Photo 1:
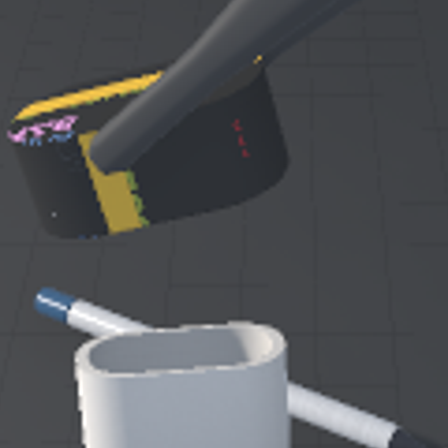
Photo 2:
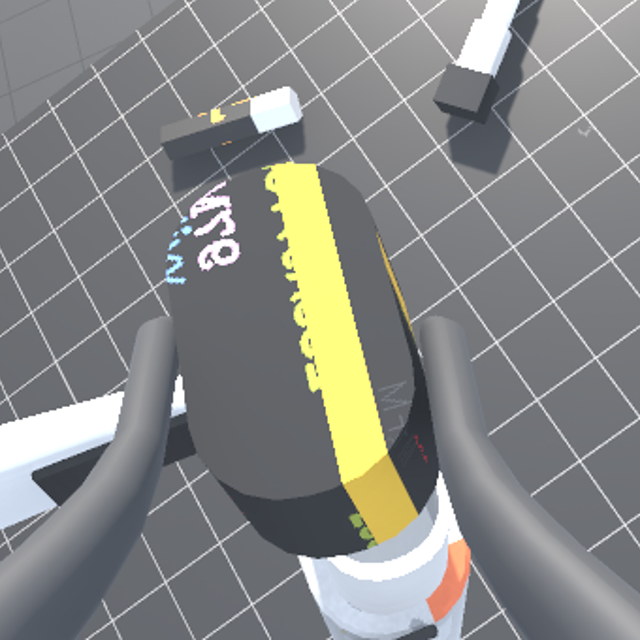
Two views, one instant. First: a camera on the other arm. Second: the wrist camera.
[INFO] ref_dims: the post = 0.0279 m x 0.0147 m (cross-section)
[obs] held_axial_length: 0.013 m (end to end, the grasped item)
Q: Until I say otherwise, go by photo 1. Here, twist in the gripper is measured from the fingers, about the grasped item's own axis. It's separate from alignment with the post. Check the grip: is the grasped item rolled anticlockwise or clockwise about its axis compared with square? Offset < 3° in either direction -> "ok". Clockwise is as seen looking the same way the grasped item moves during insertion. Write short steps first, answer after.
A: Across its leading end, its midline runs from (44, 217) to (289, 163)
Square in the fingers, that would run from (50, 206) to (286, 173)
So it's rolled about 11° anticlockwise
So: anticlockwise
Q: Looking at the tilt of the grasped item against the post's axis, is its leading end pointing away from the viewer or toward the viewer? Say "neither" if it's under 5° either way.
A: away
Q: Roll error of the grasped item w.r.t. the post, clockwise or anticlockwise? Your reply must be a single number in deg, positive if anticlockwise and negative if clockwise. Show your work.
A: Across its leading end, its midline runs from (44, 217) to (289, 163)
Matched to the post, that would run from (42, 225) to (288, 155)
So it's rolled about 8° clockwise
So: -8
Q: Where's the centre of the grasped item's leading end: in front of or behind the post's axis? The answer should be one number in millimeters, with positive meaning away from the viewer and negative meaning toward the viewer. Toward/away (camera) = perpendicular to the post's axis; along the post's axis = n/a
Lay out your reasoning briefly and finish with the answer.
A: Photo 1: leading end at (164, 190), post at (180, 349)
Photo 2: leading end at (321, 387), post at (355, 448)
Let g be the gap along the axis, d the offset away from photo 1's camera, and s the offset to the right in photo 1
s ≈ -0.4 mm
In photo 1 it looks 20.0 mm out along the axis: 0.91 g + 0.41 d = 20.0
In photo 2 it looks -2.0 mm across the axis (right is positive): 0.98 d + 0.2 s = -2.0
Solving: g = 22.9 mm, d = -2.0 mm
So: -2.0
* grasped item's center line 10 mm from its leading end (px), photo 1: (142, 119)
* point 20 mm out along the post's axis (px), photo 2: (344, 391)
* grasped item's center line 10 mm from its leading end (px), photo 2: (293, 335)
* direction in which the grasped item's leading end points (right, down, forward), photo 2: [0.25, 0.59, 0.76]
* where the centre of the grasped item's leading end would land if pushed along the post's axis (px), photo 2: (336, 451)
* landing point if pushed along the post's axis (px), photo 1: (177, 355)
